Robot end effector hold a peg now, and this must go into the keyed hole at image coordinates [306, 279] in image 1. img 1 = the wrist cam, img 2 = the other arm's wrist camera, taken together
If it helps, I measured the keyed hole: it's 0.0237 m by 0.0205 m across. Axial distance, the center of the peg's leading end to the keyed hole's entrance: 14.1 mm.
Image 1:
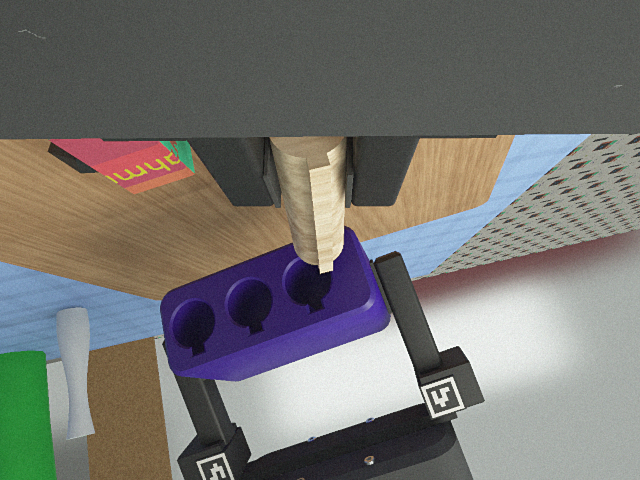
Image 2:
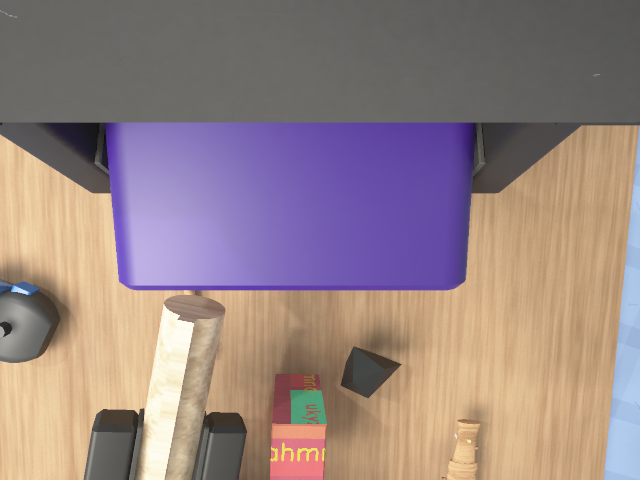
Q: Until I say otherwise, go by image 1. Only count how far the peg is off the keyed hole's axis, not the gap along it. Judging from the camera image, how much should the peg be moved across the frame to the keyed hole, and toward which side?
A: 8.7 mm toward the left
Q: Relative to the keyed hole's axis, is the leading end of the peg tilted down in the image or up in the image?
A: down
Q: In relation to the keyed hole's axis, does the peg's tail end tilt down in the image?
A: no
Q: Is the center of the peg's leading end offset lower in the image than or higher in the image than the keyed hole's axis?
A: higher
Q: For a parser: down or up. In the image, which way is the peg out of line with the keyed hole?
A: up
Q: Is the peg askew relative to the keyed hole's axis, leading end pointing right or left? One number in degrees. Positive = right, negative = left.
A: -12.5
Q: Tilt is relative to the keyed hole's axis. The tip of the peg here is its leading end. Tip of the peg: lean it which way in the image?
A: Right
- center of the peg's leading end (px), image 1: (318,241)
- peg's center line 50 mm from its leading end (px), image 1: (312,175)
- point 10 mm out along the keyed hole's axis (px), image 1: (300,273)
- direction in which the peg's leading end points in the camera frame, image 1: [0.04, 0.40, 0.91]
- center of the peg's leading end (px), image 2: (195,306)
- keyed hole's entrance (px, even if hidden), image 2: (223,272)
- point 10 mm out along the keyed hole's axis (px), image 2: (224,303)
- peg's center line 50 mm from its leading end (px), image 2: (170,436)
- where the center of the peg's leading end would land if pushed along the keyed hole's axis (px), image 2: (193,265)
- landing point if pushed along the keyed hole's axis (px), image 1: (326,252)
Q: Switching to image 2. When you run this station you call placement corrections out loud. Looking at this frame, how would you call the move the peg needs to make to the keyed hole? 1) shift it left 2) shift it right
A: 2
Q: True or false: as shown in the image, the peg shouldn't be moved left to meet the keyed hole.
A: True
